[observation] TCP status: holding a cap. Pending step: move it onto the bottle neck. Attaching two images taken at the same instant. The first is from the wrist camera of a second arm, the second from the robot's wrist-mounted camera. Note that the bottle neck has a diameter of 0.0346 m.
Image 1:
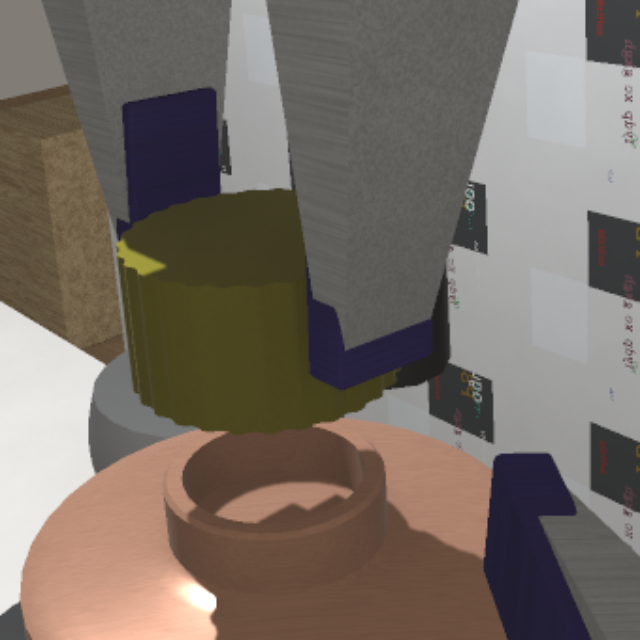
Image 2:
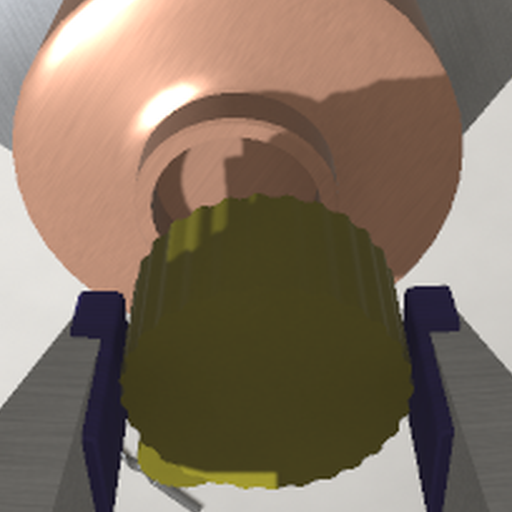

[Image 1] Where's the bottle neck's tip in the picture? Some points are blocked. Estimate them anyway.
[272, 469]

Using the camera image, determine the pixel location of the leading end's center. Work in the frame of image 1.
[265, 365]

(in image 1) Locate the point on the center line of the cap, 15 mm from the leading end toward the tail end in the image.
[257, 269]

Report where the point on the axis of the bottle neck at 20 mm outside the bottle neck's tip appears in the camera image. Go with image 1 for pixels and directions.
[262, 351]

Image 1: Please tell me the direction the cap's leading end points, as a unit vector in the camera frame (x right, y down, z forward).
[0.09, 0.96, 0.26]

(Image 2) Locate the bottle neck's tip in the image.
[235, 210]

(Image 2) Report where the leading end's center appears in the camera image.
[264, 301]

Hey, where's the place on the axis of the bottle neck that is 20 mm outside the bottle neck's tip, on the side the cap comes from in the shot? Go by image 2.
[234, 285]

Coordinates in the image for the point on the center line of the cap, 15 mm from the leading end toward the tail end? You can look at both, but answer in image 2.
[266, 370]

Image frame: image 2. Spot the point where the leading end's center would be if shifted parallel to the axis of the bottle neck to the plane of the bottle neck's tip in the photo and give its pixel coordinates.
[263, 224]

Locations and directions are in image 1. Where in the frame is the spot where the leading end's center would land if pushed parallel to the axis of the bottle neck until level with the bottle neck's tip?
[276, 488]

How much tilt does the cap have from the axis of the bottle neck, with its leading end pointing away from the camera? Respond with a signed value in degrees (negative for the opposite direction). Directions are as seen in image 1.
0

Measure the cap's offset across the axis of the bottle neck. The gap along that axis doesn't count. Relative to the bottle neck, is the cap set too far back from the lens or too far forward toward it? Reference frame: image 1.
Too far forward toward the lens, 5 mm.

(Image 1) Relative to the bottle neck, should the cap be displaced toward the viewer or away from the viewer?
Away from the viewer
